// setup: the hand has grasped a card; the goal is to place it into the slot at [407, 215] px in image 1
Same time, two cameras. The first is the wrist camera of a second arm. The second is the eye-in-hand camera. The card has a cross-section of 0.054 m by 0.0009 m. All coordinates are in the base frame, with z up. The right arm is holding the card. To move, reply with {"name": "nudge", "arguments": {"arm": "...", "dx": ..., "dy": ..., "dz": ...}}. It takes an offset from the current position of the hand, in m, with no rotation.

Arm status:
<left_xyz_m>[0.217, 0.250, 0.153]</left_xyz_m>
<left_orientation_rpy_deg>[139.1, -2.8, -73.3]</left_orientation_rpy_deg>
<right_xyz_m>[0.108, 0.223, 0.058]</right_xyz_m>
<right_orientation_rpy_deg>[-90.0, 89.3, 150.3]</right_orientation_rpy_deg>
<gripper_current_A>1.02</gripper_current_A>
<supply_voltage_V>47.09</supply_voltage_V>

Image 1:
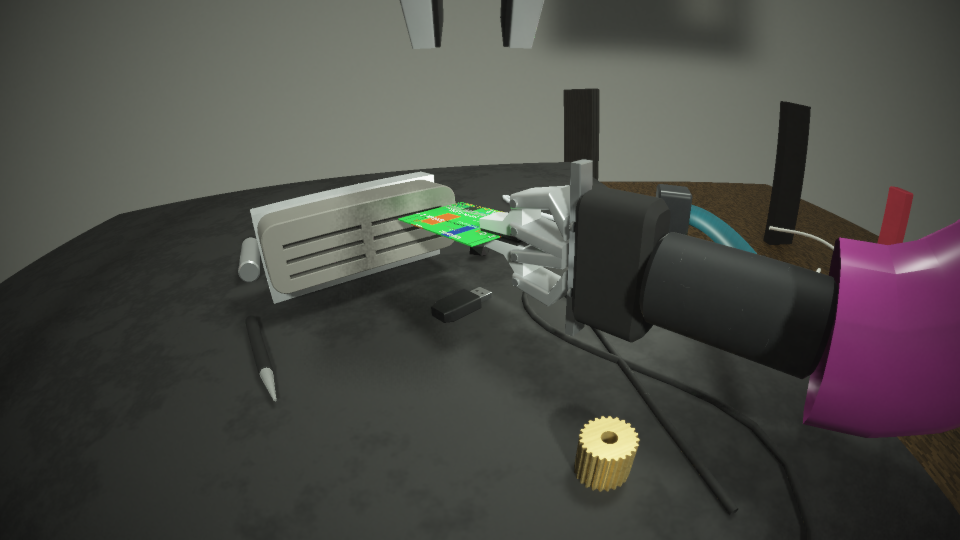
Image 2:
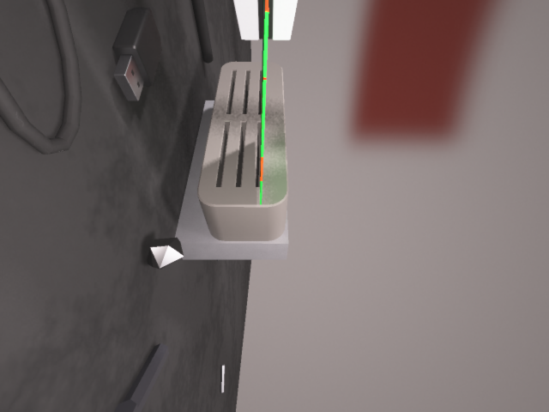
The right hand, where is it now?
[0.108, 0.223, 0.058]
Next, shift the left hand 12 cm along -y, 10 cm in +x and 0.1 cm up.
{"name": "nudge", "arguments": {"arm": "left", "dx": 0.100, "dy": -0.120, "dz": 0.001}}
